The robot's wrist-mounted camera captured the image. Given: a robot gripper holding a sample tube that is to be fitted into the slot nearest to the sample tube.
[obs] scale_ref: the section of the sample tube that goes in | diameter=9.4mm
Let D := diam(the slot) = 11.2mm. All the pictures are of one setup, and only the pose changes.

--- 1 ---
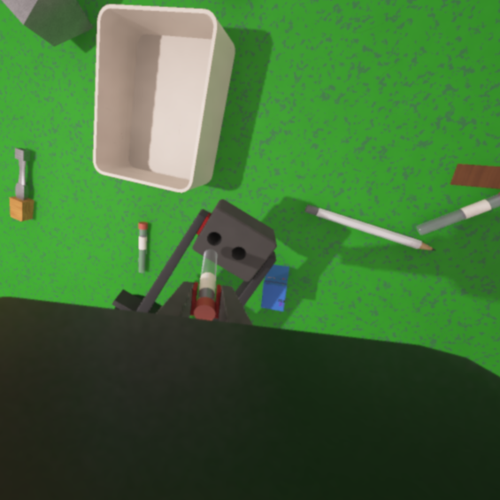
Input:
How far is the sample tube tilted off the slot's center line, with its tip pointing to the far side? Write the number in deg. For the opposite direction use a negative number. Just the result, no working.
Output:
-3

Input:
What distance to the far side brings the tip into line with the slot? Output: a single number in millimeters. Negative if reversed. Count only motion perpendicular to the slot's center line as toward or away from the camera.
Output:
-7.3

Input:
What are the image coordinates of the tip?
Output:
(210, 254)

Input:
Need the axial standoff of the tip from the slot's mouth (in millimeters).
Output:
12.4 mm

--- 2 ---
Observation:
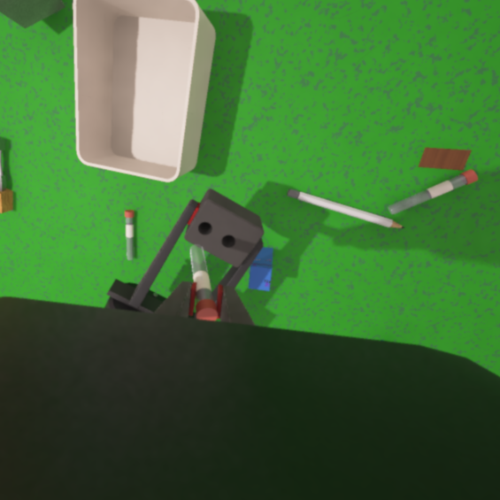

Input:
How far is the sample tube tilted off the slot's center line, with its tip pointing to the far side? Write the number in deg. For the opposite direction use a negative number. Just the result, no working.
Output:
-3

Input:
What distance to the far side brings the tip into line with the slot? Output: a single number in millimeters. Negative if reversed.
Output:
-5.7

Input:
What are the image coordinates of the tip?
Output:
(196, 249)

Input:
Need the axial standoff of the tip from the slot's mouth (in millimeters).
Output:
25.9 mm

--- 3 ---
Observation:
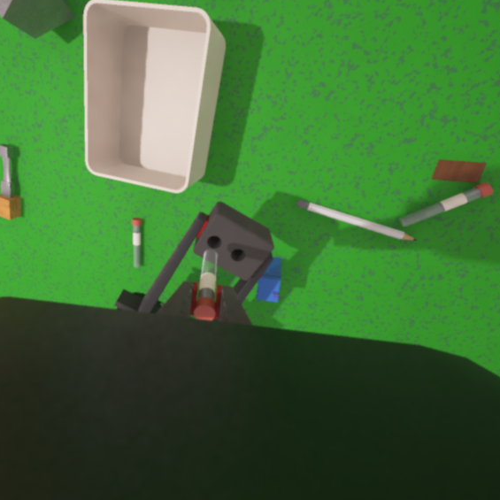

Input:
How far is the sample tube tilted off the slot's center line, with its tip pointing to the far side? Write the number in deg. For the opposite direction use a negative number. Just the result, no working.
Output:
0

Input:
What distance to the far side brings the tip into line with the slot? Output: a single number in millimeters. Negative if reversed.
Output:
-0.7

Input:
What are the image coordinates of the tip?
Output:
(210, 254)

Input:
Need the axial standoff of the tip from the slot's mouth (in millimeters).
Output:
19.0 mm
